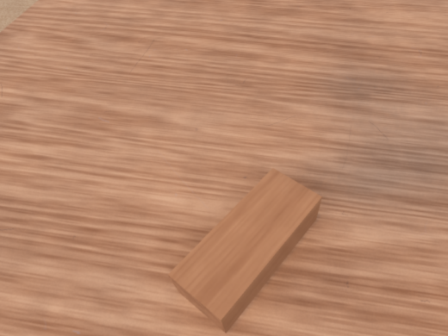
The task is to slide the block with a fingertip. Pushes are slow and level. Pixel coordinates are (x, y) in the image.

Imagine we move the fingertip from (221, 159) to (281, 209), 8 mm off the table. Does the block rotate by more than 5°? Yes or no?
Yes
